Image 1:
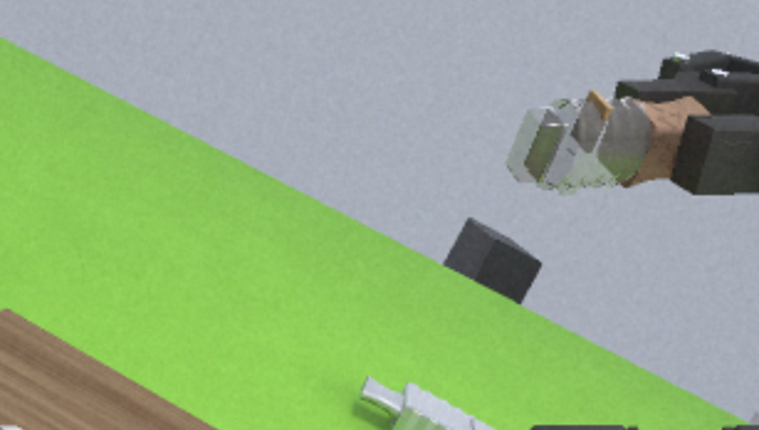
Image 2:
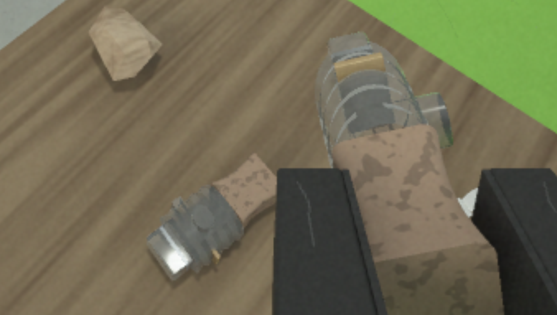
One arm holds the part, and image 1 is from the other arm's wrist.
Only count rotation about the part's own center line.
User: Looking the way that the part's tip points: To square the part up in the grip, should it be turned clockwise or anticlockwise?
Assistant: Clockwise
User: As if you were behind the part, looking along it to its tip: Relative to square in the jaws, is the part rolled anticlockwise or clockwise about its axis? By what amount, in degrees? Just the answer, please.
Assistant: Anticlockwise, 15 degrees
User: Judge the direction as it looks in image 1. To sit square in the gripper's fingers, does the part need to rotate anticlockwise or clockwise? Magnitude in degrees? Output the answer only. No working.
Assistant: Anticlockwise, 15 degrees
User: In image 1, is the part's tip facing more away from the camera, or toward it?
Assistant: Toward
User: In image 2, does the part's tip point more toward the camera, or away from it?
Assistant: Away
